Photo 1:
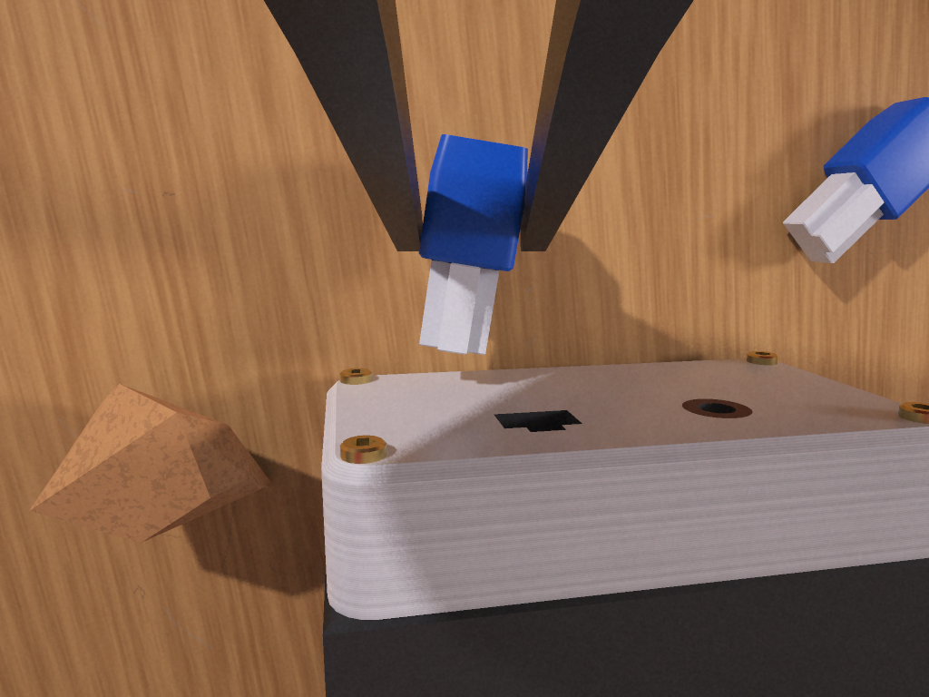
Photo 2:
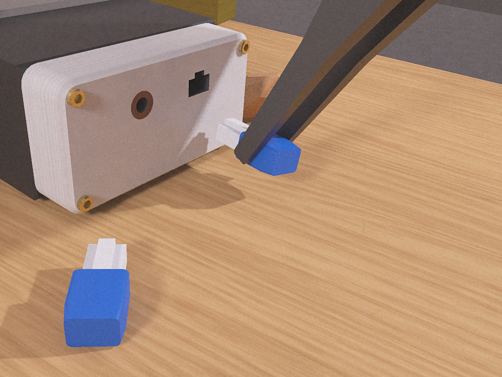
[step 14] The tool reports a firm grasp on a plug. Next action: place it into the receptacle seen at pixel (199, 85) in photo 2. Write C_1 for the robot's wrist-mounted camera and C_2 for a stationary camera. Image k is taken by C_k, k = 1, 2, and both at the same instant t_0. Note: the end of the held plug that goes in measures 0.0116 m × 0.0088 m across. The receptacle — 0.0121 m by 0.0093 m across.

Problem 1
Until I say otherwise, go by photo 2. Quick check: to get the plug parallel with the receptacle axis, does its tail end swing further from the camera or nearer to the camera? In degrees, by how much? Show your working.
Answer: If it were straight, the plug would be seen about 56° from end-on
It's seen about 48° from end-on
Its tail end leans 56 - 48 = 8° nearer to the camera, so its leading end points further from the camera
=> Further, 8°

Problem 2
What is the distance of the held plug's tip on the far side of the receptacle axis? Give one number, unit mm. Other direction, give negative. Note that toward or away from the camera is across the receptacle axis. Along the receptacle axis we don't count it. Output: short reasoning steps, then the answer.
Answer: Photo 2: leading end at [226, 130], receptacle at [199, 85]
Photo 1: leading end at [452, 346], receptacle at [537, 418]
Let g be the gap along the axis, d the offset away from photo 2's camera, and s the offset downward in photo 2
s ≈ 13.0 mm
In photo 2 it looks 17.0 mm out along the axis: 0.78 g + 0.62 d - 0.02 s = 17.0
In photo 1 it looks -15.3 mm across the axis (right is positive): -0.98 d + 0.2 s = -15.3
Solving: g = 7.6 mm, d = 18.3 mm
=> +18.3

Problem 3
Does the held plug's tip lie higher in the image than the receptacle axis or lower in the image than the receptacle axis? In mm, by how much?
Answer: Lower, 13.0 mm

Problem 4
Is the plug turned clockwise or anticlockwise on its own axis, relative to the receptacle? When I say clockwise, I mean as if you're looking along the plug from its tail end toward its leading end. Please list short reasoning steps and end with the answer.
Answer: Across its leading end, its midline runs from [224, 140] to [228, 120]
Matched to the receptacle, that would run from [226, 140] to [227, 120]
So it's rolled about 11° clockwise
=> Clockwise

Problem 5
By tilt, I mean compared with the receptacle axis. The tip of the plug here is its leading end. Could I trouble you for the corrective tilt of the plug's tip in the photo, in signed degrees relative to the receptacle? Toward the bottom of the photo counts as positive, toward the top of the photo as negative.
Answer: +4°

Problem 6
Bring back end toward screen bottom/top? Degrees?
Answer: Toward screen top, 4°
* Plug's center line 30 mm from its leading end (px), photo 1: [479, 174]
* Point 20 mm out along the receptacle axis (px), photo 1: [540, 288]
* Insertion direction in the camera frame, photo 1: [0.00, 0.98, 0.20]
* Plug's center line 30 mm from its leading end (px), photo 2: [277, 157]
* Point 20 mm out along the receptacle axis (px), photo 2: [238, 99]
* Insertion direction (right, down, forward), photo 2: [-0.79, -0.37, 0.50]
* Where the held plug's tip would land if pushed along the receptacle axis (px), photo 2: [213, 124]
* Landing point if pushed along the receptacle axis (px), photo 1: [452, 387]

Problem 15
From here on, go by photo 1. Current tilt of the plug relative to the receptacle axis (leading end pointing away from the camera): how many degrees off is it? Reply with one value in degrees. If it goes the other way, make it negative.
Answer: -1

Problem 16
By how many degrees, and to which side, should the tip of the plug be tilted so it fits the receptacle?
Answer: 9° to the right

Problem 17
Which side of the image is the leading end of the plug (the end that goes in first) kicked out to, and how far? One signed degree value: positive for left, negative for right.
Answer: 9°
